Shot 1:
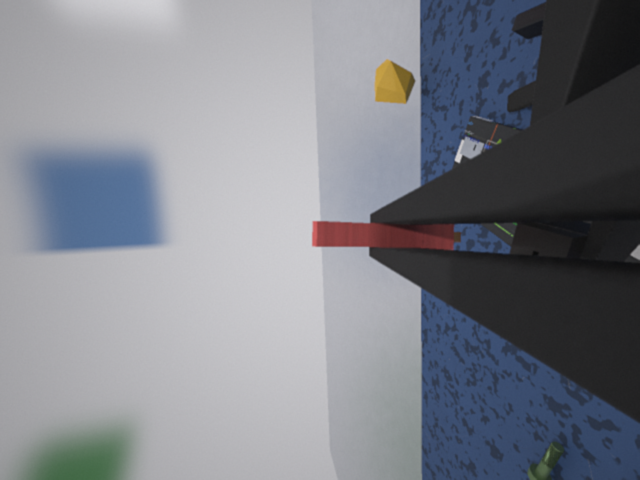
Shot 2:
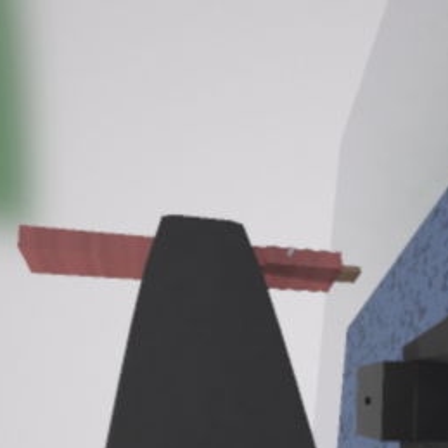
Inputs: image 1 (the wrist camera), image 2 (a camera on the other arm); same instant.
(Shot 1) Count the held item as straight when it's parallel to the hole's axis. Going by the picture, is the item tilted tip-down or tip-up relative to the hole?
tip-down
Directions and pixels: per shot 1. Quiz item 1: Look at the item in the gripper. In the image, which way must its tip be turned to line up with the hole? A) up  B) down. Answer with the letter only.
A
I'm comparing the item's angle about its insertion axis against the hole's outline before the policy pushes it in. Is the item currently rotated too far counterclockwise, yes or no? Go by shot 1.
Yes.
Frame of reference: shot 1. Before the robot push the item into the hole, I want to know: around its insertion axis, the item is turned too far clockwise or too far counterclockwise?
Too far counterclockwise
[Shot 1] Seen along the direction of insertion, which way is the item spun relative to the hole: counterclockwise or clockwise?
It's spun counterclockwise.
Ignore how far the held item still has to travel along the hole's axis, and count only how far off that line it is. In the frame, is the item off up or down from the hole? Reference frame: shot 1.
up
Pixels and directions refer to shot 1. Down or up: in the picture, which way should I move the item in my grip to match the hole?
down
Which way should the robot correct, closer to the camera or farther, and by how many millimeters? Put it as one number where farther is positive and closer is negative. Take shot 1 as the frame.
-25 mm
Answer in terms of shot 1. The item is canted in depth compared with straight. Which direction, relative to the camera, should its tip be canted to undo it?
Toward the camera
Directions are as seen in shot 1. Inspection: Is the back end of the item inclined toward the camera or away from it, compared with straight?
The back end is inclined 5° toward the camera.
